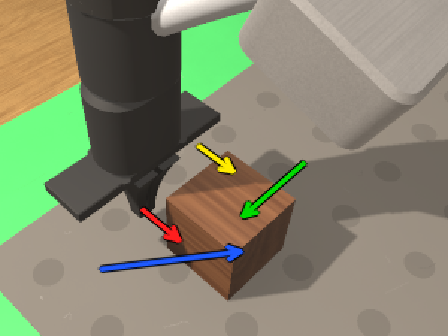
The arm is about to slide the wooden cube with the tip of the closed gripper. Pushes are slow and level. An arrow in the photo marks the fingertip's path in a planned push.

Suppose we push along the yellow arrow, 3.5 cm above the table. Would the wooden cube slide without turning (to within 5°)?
No
